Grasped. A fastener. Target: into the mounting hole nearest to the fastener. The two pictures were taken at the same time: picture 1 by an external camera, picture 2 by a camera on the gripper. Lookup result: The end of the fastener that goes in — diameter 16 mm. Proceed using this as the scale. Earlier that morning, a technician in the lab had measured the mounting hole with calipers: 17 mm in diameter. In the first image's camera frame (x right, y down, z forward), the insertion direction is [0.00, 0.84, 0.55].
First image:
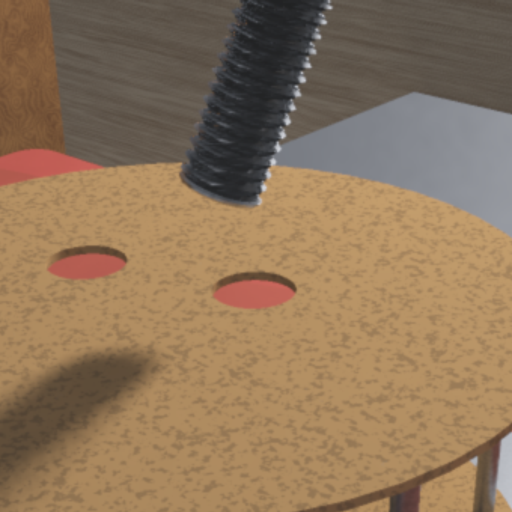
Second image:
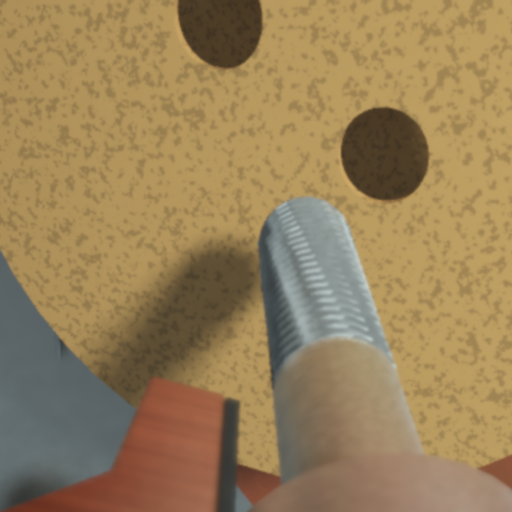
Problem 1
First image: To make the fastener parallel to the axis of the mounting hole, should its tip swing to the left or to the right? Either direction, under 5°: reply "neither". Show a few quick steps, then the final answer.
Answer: Tip at (218, 191)
30 mm back along its center line: (275, 28)
If it were straight, that would be at (211, 20)
The difference has a component of 63.1 px to the right
At about 5.91 px/mm, that's 63.1 / 5.91 = 10.7 mm
Its rear end leans asin(10.7 / 30) = 21° that way, so its tip points to the left
Answer: Right
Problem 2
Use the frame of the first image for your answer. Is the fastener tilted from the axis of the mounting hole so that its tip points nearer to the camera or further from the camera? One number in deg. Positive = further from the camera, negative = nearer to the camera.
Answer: -5
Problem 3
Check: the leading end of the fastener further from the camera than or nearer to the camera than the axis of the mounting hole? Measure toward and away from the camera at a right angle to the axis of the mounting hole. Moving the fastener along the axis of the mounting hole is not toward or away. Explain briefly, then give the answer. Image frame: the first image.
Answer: The first image: tip at (218, 191), mounting hole at (253, 289)
The second image: tip at (304, 241), mounting hole at (382, 156)
Let g be the gap along the axis, d the offset away from the first image's camera, and s the offset to the right in the first image
s ≈ -6.0 mm
In the first image it looks 17.8 mm out along the axis: 0.9 g + 0.43 d + 0.01 s = 17.8
In the second image it looks 18.4 mm out along the axis: 0.33 g - 0.84 d - 0.43 s = 18.4
Solving: g = 24.3 mm, d = -9.3 mm
Answer: Nearer
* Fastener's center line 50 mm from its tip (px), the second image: (333, 382)
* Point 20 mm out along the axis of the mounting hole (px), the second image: (355, 190)
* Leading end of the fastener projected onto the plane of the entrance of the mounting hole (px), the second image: (341, 197)
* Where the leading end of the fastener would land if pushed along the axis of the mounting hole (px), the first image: (223, 311)
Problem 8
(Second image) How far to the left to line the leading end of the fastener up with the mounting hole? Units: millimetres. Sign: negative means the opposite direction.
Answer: -7.5
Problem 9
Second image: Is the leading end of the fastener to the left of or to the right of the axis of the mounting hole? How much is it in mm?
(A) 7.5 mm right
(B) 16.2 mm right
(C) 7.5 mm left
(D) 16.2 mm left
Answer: C
